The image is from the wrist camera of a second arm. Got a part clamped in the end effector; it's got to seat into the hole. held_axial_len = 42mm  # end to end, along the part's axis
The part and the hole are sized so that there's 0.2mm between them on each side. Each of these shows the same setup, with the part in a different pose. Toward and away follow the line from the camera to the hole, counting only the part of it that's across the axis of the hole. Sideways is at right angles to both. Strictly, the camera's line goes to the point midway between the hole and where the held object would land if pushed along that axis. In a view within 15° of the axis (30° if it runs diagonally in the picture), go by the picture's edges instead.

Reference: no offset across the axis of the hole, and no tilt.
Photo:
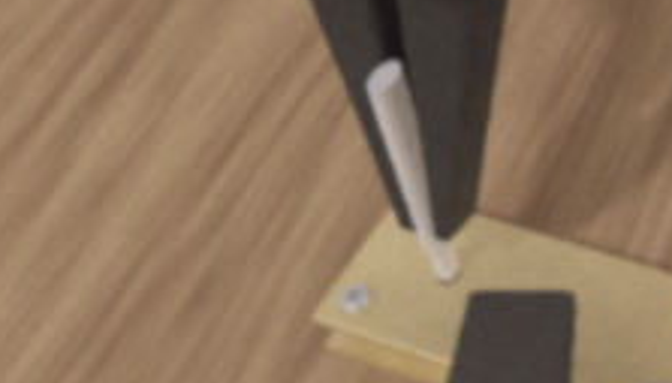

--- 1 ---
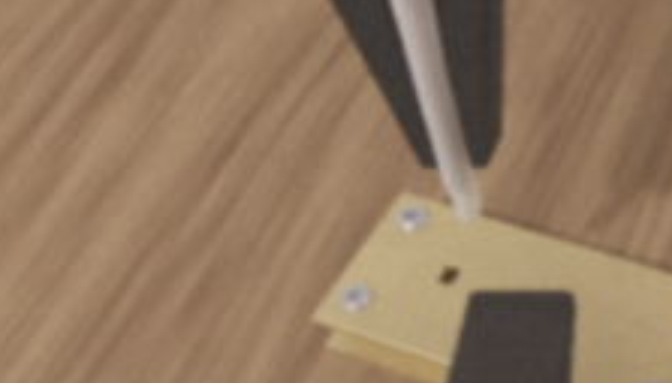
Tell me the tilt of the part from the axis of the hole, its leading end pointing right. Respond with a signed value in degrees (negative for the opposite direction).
-1

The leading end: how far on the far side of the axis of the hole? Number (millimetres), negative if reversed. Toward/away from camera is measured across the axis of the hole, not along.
-5

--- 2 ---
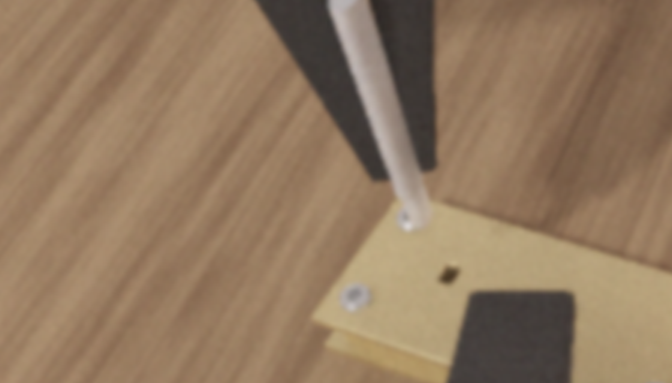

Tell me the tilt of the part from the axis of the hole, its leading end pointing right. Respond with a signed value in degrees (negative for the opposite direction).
0

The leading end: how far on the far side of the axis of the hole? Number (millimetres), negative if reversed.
-2

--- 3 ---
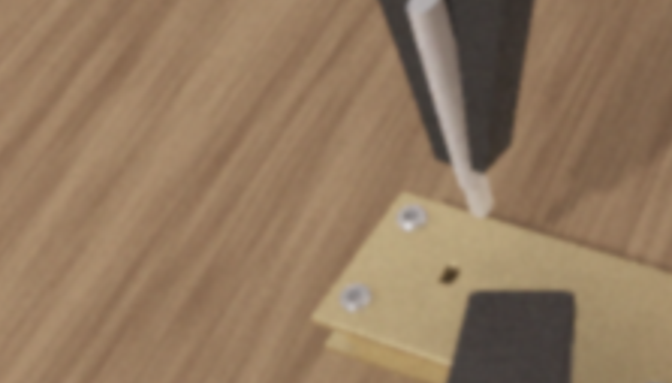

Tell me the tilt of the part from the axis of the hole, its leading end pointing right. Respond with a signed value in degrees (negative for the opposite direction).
0

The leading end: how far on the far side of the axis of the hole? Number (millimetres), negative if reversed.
6
